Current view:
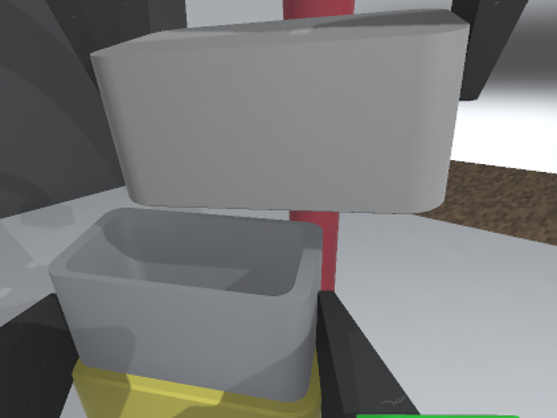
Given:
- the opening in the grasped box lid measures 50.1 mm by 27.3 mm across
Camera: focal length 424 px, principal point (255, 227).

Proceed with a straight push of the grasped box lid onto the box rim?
Not yet. Swing the grasped box lid's rear end 3° to the right, pivoting on its leading end. Shift the grasped box lid 19 mm to the left and 4 mm nearer to the camera. Then slide it straight on.
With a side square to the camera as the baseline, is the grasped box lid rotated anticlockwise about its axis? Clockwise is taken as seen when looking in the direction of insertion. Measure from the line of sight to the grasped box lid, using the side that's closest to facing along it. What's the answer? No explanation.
no
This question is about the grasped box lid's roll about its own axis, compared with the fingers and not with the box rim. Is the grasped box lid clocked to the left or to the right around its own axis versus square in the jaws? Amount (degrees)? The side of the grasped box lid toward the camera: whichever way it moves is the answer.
0°
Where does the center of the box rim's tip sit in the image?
(190, 246)
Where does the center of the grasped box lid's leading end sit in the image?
(284, 170)
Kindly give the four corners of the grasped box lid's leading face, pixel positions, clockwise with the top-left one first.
(116, 205), (183, 143), (428, 140), (449, 216)
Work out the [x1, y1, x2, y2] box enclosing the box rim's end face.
[38, 206, 325, 307]
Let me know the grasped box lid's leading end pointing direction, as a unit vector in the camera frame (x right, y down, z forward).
[0.10, 0.86, 0.51]
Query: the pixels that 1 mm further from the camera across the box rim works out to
2.8
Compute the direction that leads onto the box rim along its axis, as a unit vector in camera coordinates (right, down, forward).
[0.05, 0.86, 0.51]
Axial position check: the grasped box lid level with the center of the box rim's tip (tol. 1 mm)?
no
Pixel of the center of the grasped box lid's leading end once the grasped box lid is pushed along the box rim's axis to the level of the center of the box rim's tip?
(284, 228)
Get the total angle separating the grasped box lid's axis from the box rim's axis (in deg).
3
